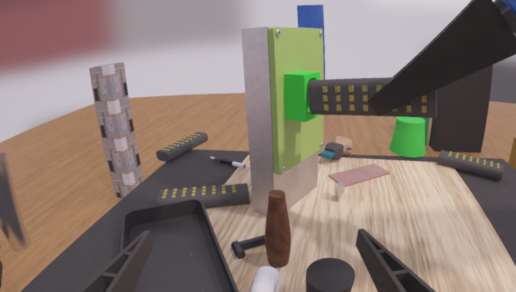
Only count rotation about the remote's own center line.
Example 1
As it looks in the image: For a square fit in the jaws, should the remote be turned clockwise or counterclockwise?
counterclockwise
